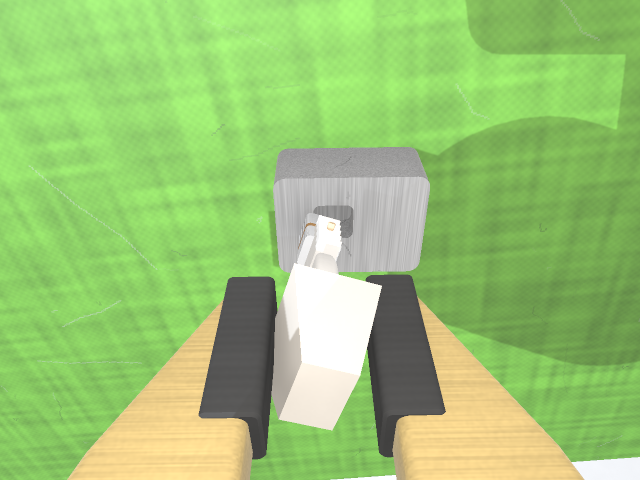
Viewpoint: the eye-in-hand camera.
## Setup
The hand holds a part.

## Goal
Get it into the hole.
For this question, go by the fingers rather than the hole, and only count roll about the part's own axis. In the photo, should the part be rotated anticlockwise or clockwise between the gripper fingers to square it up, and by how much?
It should be rotated 18° anticlockwise between the fingers.
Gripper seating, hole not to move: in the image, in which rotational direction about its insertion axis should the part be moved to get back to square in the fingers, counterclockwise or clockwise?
Counterclockwise
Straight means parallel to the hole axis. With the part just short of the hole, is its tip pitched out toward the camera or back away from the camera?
Back away from the camera
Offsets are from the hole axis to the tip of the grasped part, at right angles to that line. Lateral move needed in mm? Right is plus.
3.7 mm
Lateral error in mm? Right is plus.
-3.7 mm
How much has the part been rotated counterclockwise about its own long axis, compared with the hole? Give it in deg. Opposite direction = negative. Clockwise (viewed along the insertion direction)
-18
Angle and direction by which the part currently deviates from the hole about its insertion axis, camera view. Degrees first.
18° clockwise
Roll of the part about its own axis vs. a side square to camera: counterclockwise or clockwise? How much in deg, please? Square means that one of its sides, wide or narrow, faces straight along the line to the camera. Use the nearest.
clockwise, 17°
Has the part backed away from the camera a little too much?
Yes
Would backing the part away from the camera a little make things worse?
Yes
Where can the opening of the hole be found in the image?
[333, 222]
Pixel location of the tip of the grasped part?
[319, 230]
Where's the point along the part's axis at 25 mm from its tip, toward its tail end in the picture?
[318, 289]
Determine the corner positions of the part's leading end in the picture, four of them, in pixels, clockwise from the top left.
[308, 211], [340, 220], [329, 247], [299, 239]
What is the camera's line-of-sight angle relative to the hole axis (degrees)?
34°
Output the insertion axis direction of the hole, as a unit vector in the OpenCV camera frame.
[-0.01, -0.59, 0.80]
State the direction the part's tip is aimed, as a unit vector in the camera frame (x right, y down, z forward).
[0.00, -0.52, 0.85]
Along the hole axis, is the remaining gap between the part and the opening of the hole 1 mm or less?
yes
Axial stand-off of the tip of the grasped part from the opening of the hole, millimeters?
0.6 mm
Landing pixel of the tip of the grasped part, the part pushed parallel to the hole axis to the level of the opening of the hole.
[319, 228]
